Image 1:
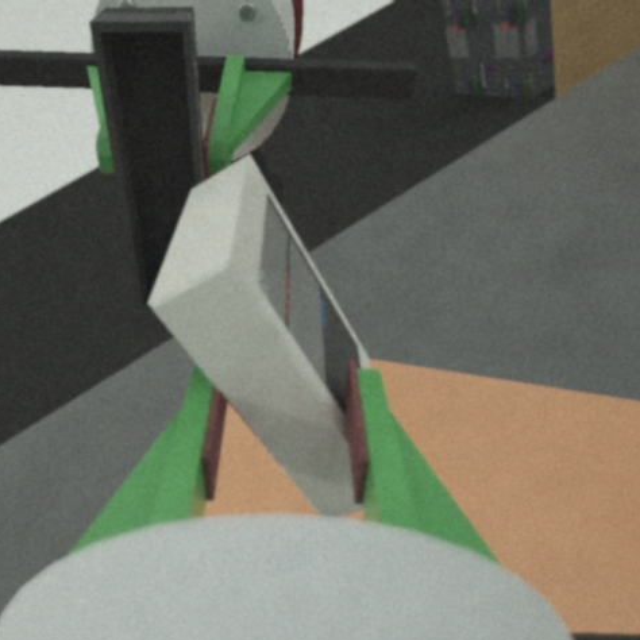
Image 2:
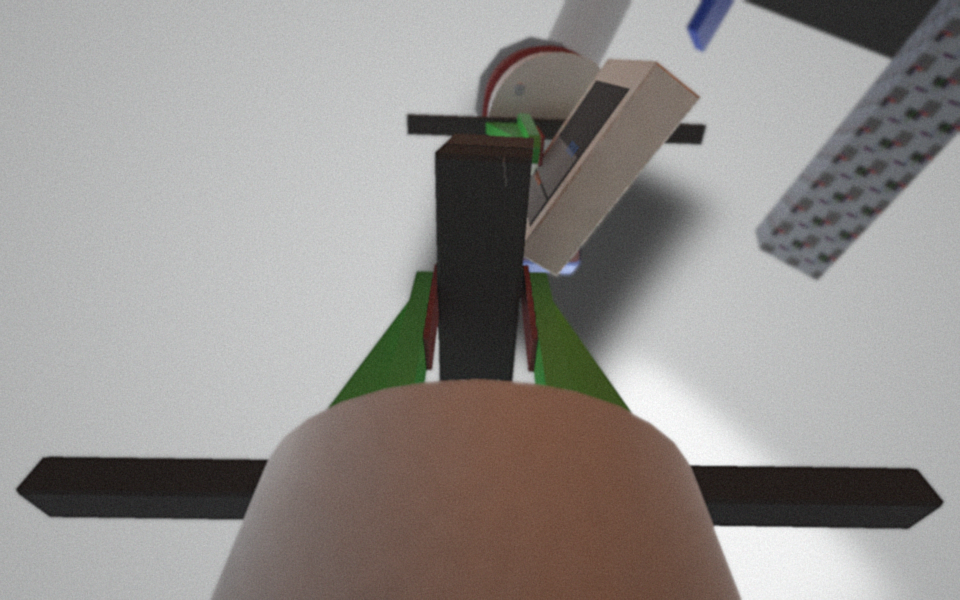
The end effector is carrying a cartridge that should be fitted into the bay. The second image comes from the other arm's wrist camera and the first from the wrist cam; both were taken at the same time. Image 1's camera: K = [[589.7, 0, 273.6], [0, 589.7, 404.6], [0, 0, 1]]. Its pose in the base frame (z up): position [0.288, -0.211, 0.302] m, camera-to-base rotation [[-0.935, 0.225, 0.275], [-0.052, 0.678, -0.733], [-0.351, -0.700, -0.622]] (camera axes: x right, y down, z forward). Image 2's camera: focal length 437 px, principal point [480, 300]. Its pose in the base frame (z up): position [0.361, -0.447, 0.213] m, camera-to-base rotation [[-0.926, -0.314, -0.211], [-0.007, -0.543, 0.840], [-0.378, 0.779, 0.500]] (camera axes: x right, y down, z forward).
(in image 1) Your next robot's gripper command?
Tilt the cartridge's rear end 6 degrees to the right, pivoting on its leading end. Roll it 30 degrees clockwise, as seen from its rear end. Move the cartridge 28.5 mm to the left and 19.0 mm nearer to the camera. Then guide it straight in.
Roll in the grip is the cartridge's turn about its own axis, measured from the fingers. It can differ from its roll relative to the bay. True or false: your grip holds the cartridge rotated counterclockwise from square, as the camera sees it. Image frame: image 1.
True
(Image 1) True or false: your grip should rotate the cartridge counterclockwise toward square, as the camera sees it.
False
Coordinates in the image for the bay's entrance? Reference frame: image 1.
[160, 186]
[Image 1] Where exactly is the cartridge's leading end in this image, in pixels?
[288, 279]
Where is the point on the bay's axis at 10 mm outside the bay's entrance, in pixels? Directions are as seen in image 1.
[156, 203]
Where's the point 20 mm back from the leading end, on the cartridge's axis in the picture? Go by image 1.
[287, 325]
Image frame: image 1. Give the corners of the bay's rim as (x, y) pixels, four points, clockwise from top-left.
[99, 32], [182, 31], [205, 301], [143, 303]
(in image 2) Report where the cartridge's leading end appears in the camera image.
[601, 182]
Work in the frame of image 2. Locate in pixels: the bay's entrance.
[488, 255]
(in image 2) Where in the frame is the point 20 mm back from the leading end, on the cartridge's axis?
[586, 165]
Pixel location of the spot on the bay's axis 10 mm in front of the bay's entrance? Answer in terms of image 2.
[492, 241]
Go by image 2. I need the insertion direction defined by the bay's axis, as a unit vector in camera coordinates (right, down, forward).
[-0.12, 0.49, -0.86]
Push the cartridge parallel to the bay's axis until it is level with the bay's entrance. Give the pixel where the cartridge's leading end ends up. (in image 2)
[605, 192]
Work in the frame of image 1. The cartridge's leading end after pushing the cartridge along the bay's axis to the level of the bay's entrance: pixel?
[284, 261]
